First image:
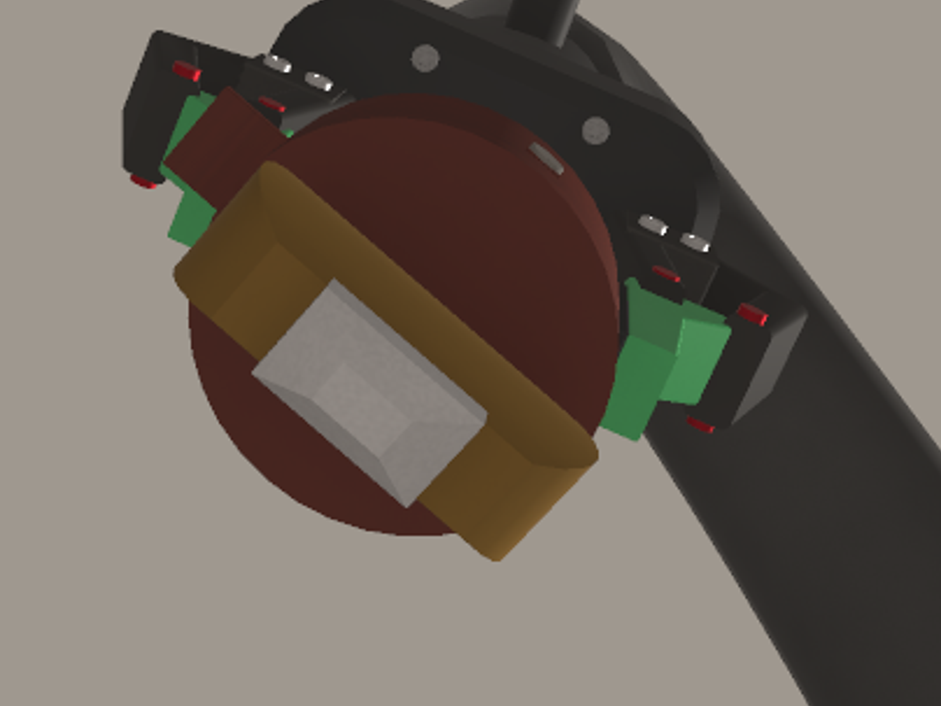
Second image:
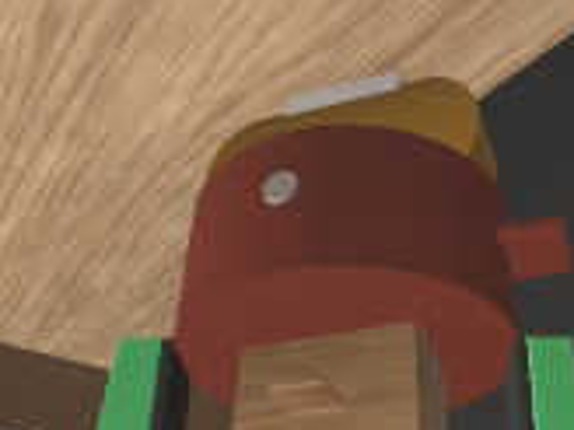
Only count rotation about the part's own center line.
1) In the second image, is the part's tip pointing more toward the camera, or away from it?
Away

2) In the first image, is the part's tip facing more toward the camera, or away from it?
Toward

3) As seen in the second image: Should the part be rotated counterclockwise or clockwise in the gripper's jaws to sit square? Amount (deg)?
18 degrees clockwise

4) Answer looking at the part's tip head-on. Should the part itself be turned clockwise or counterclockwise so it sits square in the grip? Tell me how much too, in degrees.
18 degrees counterclockwise

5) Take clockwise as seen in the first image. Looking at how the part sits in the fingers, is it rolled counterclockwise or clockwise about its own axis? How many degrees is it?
18 degrees clockwise
